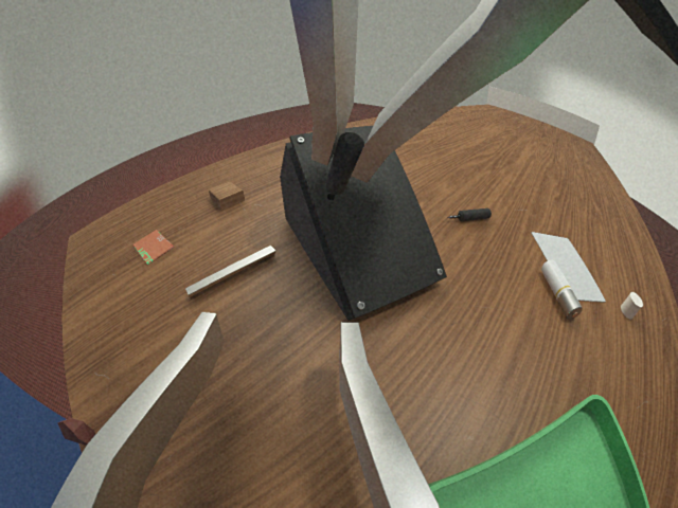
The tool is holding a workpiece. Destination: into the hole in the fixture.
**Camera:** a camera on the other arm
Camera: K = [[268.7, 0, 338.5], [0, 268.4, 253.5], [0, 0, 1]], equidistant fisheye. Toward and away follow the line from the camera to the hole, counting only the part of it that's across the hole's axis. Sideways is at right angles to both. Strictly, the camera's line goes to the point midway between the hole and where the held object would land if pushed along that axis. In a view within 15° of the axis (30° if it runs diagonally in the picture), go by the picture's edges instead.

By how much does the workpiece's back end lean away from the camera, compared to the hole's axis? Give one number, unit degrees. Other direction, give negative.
1
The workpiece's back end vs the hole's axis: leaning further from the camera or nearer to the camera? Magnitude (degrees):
further, 1°
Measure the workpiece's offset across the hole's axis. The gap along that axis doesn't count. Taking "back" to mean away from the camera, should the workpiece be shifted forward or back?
back
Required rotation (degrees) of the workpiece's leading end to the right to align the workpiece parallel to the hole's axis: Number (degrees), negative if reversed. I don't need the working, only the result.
-6
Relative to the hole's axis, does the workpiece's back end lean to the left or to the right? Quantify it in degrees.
left, 6°
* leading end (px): (330, 200)
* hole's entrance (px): (331, 196)
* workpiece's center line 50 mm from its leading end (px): (351, 142)
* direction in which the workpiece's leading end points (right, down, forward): [-0.19, 0.28, 0.94]
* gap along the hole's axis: 6 mm
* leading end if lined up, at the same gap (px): (333, 192)
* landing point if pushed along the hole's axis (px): (327, 204)
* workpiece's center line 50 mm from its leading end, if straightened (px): (362, 151)
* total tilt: 7°
